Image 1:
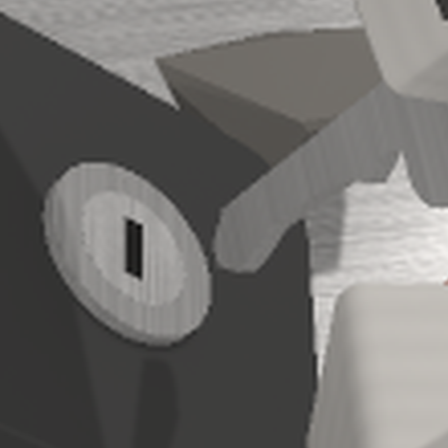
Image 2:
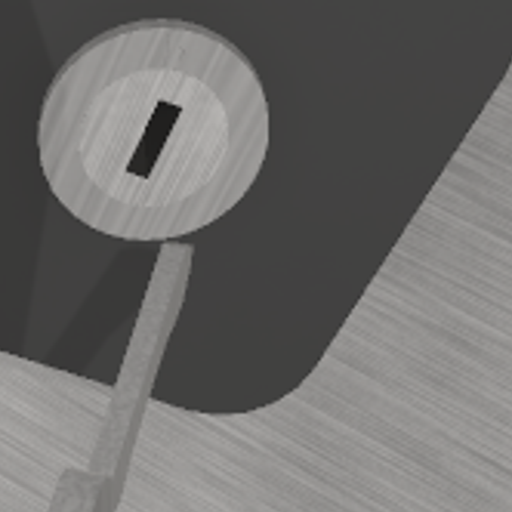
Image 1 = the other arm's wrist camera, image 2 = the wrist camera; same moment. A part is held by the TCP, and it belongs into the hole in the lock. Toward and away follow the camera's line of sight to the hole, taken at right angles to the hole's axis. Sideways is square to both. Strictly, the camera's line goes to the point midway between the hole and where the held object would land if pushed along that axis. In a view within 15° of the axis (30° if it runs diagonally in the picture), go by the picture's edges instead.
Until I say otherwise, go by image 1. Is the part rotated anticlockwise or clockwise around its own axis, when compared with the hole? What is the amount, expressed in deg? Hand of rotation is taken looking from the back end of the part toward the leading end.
22° anticlockwise
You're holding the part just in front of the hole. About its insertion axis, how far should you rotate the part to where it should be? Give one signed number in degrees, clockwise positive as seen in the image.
+22°
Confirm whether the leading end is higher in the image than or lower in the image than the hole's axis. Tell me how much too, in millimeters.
6 mm lower
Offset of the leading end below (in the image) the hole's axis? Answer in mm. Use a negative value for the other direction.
6
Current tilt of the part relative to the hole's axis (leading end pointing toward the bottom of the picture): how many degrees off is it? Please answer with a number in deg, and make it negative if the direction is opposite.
0
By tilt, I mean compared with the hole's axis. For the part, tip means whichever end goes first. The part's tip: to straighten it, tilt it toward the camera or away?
Toward, by 18°.
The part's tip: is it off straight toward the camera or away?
Away, by 18°.
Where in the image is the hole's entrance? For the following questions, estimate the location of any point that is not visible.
[133, 248]
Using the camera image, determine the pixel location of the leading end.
[224, 254]
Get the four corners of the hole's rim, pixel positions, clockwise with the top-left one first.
[124, 215], [141, 224], [142, 281], [124, 272]
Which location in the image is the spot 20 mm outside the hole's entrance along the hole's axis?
[270, 136]
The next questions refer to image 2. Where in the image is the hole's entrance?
[153, 139]
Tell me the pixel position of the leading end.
[180, 252]
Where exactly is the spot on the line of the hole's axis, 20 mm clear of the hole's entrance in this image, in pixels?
[165, 273]
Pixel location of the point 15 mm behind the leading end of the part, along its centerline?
[139, 378]
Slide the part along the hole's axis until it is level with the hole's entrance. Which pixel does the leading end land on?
[174, 197]
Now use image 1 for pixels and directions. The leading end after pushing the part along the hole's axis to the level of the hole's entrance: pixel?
[166, 299]
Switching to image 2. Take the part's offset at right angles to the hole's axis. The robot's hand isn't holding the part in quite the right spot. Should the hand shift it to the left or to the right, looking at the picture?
It should shift it to the left.
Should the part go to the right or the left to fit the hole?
It should go to the left.
